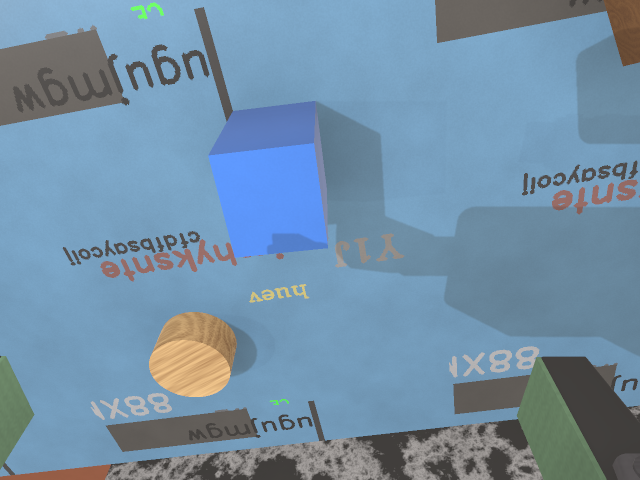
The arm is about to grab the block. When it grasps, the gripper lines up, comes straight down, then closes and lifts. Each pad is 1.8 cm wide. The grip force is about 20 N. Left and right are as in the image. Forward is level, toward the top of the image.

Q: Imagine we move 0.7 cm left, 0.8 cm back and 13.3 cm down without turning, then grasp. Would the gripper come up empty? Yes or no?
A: No

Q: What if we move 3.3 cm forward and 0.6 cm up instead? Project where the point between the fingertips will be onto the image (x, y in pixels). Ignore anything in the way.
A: (258, 275)

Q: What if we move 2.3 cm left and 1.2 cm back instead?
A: (171, 423)

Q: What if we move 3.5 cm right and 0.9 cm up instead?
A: (450, 426)
